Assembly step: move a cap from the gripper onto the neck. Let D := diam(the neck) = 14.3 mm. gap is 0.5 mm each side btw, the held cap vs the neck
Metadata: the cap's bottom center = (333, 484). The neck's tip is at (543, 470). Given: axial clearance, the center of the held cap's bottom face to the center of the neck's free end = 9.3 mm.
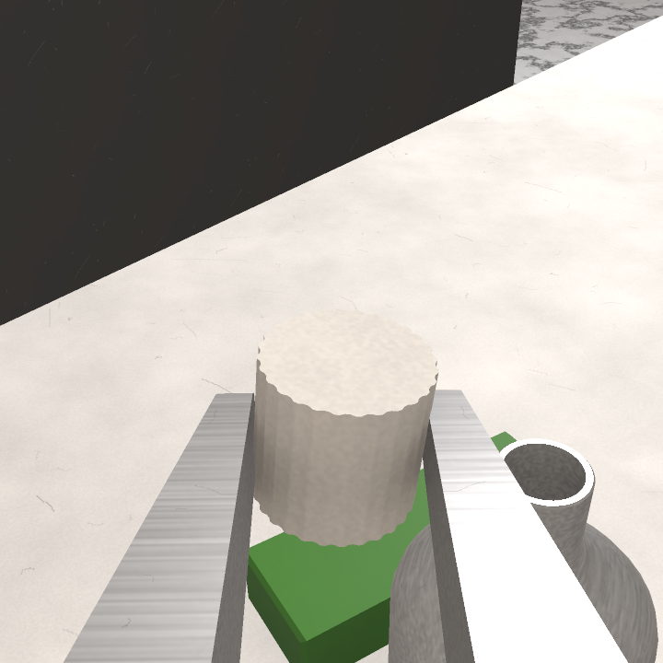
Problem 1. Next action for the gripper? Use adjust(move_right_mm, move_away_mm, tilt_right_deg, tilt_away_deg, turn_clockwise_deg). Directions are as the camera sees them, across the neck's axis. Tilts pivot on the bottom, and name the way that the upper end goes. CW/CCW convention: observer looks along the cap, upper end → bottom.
adjust(27.5, 16.5, -6, -1, 0)
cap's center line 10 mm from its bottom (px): (340, 422)
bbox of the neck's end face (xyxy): [493, 437, 595, 507]
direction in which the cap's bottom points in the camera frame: [-0.08, 0.83, 0.55]
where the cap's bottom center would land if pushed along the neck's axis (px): (334, 535)
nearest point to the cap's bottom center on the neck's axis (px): (552, 420)
